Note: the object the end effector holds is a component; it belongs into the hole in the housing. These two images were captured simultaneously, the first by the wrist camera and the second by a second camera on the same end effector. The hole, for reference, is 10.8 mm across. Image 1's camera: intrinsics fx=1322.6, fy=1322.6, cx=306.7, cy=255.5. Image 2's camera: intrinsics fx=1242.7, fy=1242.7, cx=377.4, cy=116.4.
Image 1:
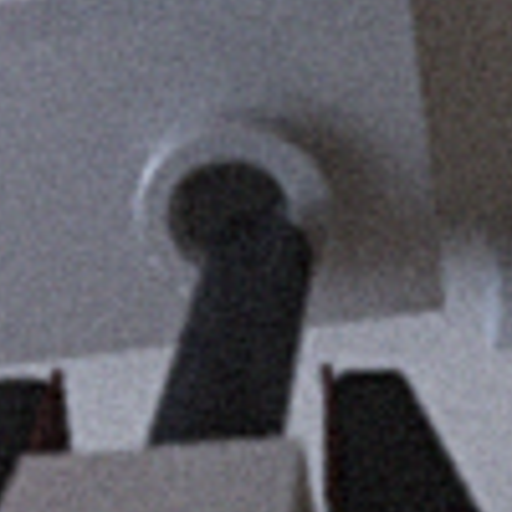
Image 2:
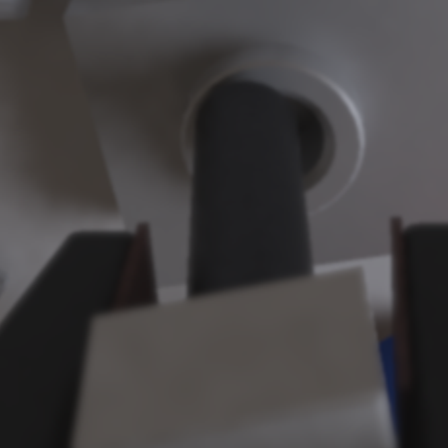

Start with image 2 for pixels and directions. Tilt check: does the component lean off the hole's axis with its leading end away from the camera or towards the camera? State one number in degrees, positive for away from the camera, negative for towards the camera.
1
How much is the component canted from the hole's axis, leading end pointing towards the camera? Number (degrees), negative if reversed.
-1
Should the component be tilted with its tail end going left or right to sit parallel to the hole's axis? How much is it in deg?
Left, 4 deg
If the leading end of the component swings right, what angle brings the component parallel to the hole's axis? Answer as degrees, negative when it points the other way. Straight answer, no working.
4
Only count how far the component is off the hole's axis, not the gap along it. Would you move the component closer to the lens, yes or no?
No
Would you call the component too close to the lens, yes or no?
Yes
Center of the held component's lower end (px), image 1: x=261, y=259
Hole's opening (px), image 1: x=235, y=218
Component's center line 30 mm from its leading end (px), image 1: x=214, y=450
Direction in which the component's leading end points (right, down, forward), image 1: [0.09, -0.47, 0.88]
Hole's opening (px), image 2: x=272, y=145
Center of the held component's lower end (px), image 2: x=246, y=127
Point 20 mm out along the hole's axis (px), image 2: x=262, y=253
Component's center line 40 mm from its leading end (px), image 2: x=254, y=379
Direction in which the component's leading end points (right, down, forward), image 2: [-0.11, -0.45, 0.89]
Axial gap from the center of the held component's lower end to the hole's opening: 2.1 mm
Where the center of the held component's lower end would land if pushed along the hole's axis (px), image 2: x=247, y=117
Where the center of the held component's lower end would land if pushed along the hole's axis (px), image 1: x=261, y=249
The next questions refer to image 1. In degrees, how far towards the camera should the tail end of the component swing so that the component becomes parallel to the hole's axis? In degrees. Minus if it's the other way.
1
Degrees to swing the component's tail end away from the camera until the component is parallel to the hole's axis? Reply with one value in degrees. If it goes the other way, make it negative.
-1
